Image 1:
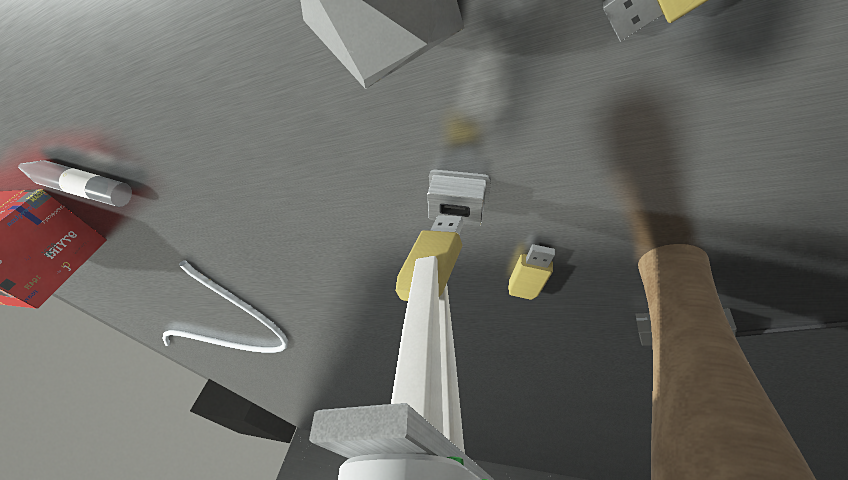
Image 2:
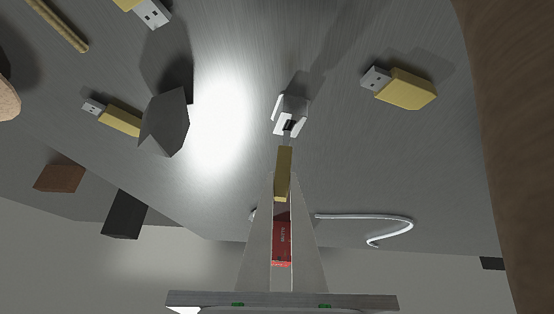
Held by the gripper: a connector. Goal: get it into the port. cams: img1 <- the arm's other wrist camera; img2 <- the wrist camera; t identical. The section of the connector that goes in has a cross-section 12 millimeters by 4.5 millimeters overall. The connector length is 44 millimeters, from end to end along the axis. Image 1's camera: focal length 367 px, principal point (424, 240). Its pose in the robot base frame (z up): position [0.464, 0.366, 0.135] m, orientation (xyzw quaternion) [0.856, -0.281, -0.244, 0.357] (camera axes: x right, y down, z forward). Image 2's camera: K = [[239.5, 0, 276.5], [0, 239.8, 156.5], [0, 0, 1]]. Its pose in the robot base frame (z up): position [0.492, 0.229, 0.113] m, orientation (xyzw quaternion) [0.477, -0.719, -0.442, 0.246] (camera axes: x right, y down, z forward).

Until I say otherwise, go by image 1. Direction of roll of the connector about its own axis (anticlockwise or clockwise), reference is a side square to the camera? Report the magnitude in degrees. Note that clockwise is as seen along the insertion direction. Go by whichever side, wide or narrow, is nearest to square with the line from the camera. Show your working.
Across its tip, its midline runs from (439, 218) to (463, 219)
Square to the camera, that would run from (438, 213) to (462, 224)
So it's rolled about 32° anticlockwise
=> anticlockwise, 32°
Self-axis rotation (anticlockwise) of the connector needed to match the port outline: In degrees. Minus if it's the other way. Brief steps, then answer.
Across its tip, its midline runs from (439, 218) to (463, 219)
Matched to the port, that would run from (438, 216) to (463, 222)
So it's rolled about 15° anticlockwise
=> -15
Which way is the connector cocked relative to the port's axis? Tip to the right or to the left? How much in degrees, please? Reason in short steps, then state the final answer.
Tip at (450, 219)
20 mm back along its center line: (435, 251)
If it were straight, that would be at (442, 253)
The difference has a component of 7.4 px to the left
At about 2.37 px/mm, that's 7.4 / 2.37 = 3.1 mm
Its rear end leans asin(3.1 / 20) = 9° that way, so its tip points to the right
=> right, 9°
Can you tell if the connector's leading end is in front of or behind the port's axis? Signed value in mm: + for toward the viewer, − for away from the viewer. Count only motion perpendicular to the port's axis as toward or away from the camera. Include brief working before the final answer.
Image 1: tip at (450, 219), port at (454, 210)
Image 2: tip at (287, 134), port at (288, 125)
Let g be the gap along the axis, d the offset away from image 1's camera, and s the offset to the right in image 1
s ≈ -0.7 mm
In image 1 it looks 4.3 mm out along the axis: 0.71 g + 0.7 d = 4.3
In image 2 it looks -0.8 mm across the axis (right is positive): 0.92 d + 0.4 s = -0.8
Solving: g = 6.6 mm, d = -0.6 mm
=> +0.6
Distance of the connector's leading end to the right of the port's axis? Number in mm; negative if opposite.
-0.7
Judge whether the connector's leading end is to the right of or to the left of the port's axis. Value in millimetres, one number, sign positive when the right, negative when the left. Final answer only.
-0.7
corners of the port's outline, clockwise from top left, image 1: (441, 204), (468, 207), (467, 215), (441, 212)
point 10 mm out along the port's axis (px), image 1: (450, 225)
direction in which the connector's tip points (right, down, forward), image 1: [0.37, -0.71, 0.60]
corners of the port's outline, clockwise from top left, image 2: (287, 119), (295, 121), (289, 131), (282, 130)
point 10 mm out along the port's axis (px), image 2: (288, 138)
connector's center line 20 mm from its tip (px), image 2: (284, 162)
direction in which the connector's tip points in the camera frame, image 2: [0.11, -0.93, 0.35]
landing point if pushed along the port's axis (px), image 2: (287, 126)
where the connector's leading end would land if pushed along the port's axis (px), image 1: (453, 209)
